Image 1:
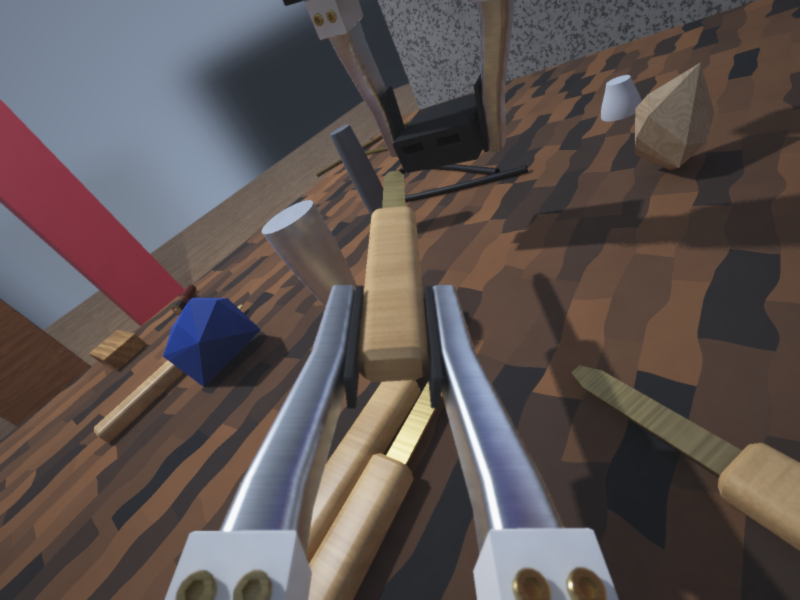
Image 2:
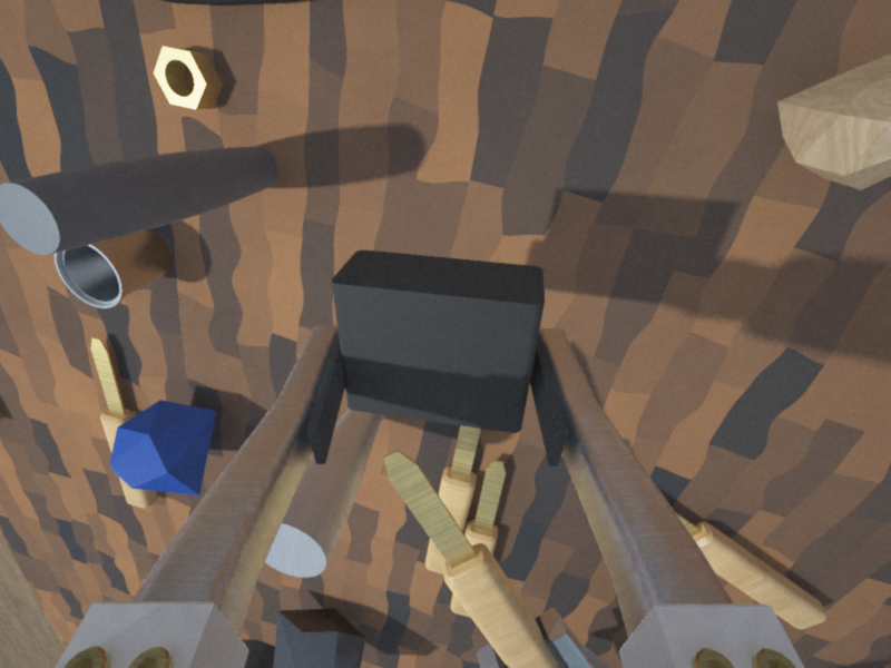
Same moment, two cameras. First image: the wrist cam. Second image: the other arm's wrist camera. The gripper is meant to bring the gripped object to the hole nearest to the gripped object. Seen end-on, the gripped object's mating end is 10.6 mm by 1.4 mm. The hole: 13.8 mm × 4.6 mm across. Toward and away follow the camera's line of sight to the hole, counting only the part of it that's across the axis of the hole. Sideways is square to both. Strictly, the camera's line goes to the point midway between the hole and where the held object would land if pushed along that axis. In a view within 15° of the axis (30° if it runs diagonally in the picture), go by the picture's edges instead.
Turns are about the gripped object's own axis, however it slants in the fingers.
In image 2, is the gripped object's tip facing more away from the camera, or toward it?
toward

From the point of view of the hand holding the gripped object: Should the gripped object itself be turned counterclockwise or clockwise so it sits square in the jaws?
clockwise
